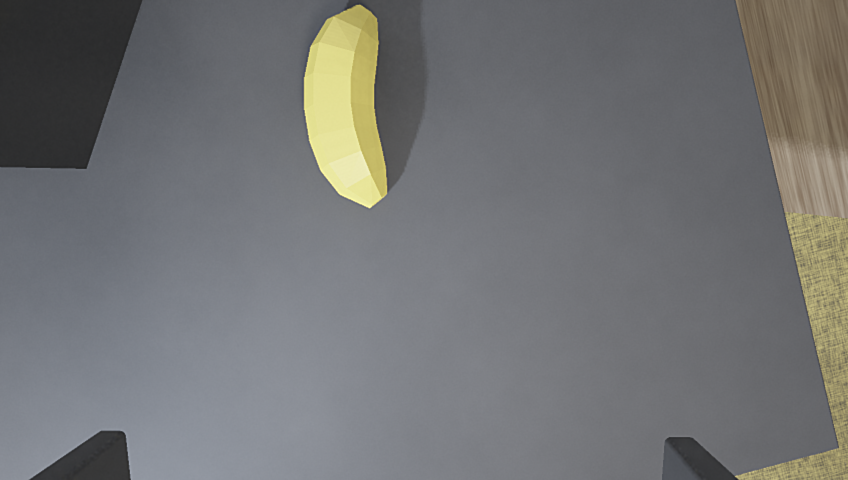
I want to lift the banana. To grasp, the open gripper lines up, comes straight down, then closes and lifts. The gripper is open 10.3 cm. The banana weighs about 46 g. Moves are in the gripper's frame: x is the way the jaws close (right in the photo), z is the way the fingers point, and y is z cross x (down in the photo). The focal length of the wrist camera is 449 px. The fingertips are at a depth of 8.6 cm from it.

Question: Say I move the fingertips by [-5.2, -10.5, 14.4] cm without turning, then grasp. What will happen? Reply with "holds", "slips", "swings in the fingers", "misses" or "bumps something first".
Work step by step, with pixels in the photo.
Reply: Open fingertips: [206, 74] and [418, 70]
Their height above the table: 0.7 cm
Way in: clear.
The fingers overlap it by 2.1 cm from their tips.
Width at the pads: 3.1 cm
Once gripped, the pads press on it about 5° from head-on.
Weight: about 46 g
Center of mass: [345, 107], 1.7 cm horizontally from the middle of where it's gripped
The pads can hold that.
Answer: holds

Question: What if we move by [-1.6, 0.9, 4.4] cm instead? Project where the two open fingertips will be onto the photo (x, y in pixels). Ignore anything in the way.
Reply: [182, 395] and [530, 398]

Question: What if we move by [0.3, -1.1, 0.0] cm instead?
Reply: [140, 409] and [685, 414]
